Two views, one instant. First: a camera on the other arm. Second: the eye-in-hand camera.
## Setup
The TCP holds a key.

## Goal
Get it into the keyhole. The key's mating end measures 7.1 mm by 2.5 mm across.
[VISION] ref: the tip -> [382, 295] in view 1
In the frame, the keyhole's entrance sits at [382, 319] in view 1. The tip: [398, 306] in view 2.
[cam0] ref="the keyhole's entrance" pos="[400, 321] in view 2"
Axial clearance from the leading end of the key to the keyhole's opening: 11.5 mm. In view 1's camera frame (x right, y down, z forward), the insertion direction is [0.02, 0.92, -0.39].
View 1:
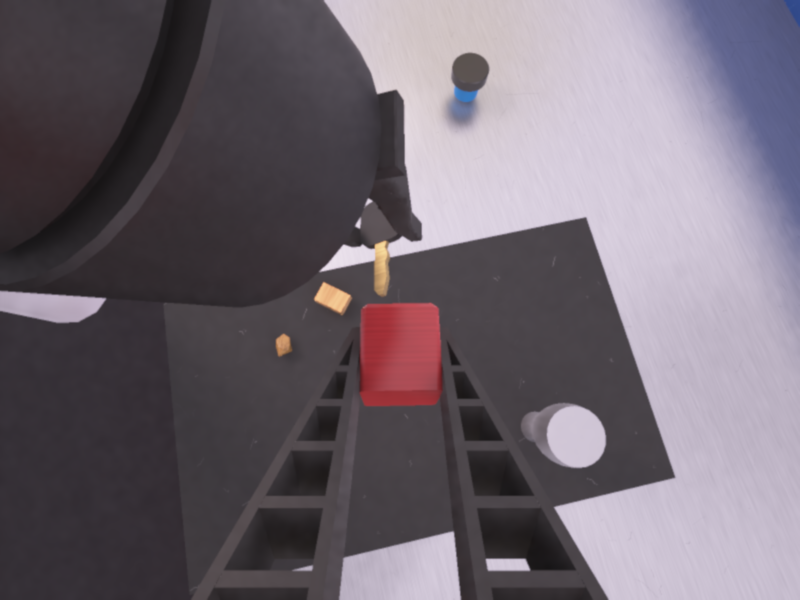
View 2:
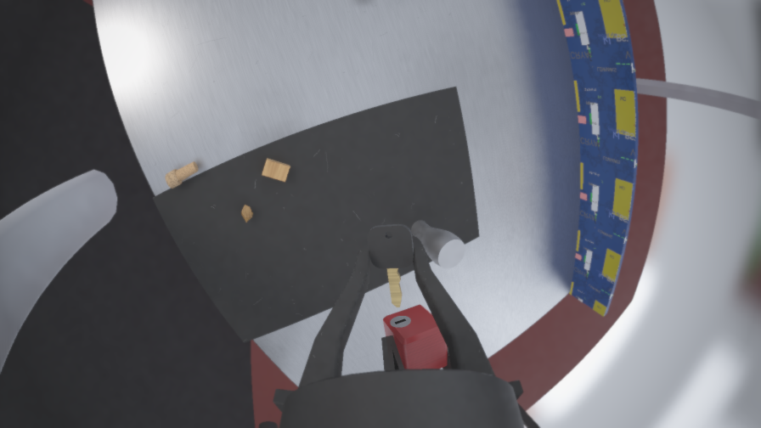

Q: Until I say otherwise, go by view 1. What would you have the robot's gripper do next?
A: Twist the key 34° counterclockwise, as seen from its rear end. Then push it straight in.
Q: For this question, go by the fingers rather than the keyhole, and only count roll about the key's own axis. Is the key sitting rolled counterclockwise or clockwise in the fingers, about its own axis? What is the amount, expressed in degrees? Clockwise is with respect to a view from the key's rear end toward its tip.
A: Can't tell exactly from this view: somewhere between 29° clockwise and 1° counterclockwise. A closer look or another angle would help.
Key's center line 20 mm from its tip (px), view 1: [382, 255]
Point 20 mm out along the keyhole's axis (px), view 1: [382, 278]
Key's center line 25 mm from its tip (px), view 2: [393, 269]
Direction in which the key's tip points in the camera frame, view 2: [0.13, 0.97, 0.21]
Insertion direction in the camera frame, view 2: [0.14, 0.97, 0.22]
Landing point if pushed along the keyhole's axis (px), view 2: [400, 321]
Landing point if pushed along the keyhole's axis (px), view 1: [382, 319]
